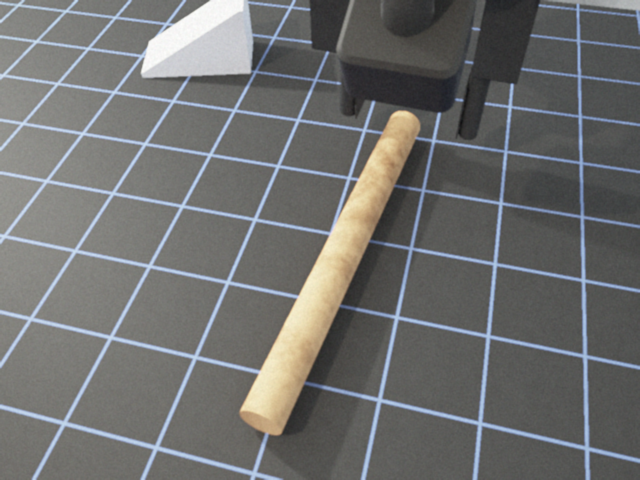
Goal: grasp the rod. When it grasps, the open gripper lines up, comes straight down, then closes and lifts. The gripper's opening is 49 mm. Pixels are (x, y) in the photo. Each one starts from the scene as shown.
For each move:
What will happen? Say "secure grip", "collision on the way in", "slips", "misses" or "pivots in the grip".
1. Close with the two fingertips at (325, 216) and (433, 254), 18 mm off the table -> misses
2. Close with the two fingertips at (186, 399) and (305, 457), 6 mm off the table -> secure grip
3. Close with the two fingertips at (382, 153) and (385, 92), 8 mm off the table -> collision on the way in
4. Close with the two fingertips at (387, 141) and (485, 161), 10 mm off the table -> collision on the way in
